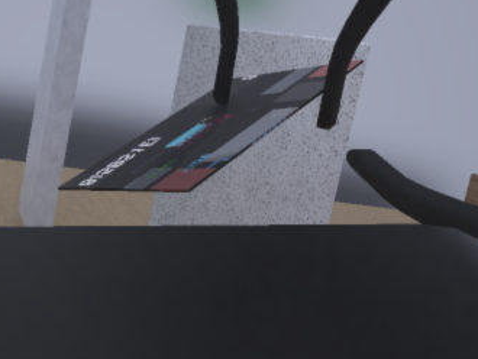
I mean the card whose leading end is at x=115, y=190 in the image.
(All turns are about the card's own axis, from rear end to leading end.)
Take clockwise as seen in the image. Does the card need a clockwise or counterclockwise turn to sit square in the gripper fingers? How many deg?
18° clockwise
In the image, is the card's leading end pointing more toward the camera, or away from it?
Toward
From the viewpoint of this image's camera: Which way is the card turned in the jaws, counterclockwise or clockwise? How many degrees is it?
18° counterclockwise
